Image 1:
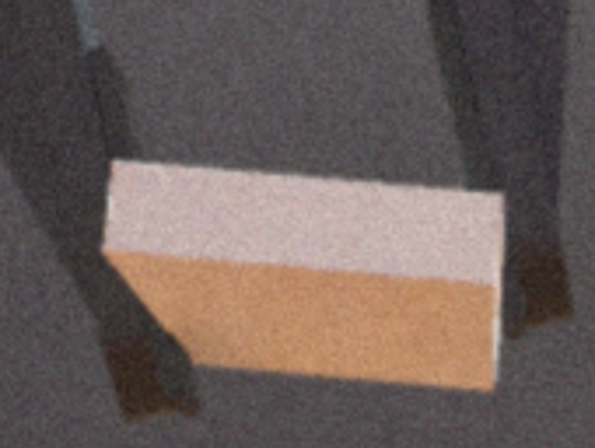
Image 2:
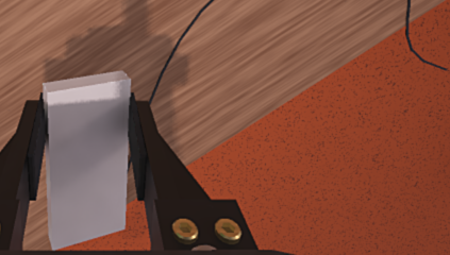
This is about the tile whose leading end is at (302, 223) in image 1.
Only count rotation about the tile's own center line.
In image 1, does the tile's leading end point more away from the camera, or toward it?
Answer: toward
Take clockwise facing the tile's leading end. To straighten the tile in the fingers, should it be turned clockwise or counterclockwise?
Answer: counterclockwise
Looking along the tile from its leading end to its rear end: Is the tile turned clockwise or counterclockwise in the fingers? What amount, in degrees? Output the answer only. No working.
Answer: clockwise, 18°
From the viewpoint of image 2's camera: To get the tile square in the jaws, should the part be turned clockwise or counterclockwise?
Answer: clockwise
